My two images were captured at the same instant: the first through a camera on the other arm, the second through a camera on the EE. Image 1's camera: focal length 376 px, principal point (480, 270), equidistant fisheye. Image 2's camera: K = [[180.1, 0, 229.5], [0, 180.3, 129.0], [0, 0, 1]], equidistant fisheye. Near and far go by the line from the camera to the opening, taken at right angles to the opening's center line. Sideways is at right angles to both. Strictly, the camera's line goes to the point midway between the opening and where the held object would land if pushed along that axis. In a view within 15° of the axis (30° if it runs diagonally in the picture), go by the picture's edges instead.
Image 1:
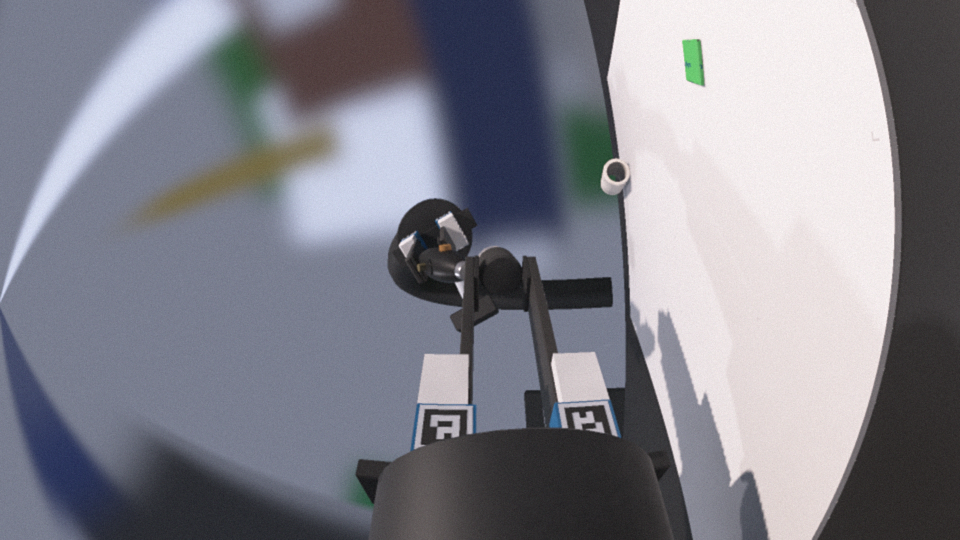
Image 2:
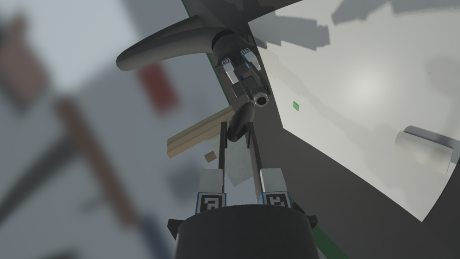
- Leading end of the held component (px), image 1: (467, 271)
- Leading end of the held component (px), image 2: (251, 103)
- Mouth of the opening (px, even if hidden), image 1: (493, 262)
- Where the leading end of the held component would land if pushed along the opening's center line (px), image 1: (469, 275)
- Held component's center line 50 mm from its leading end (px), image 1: (435, 262)
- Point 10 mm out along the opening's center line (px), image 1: (489, 256)
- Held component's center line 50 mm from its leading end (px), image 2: (238, 125)

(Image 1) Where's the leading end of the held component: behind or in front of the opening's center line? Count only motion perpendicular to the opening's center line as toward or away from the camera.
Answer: Behind

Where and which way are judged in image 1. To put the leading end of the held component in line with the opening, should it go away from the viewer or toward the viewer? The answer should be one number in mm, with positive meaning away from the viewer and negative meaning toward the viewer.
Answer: -1.0
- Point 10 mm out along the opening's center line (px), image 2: (263, 104)

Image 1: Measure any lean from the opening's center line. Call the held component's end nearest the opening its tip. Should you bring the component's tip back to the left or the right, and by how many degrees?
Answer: The left, 21.5°
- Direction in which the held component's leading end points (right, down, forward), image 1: [0.47, 0.12, -0.88]
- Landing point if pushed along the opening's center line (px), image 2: (250, 100)
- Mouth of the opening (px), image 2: (261, 100)

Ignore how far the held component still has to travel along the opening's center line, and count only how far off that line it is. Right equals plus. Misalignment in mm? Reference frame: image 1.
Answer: -15.0 mm

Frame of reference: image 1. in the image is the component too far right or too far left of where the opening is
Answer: too far left
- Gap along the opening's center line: 7.2 mm
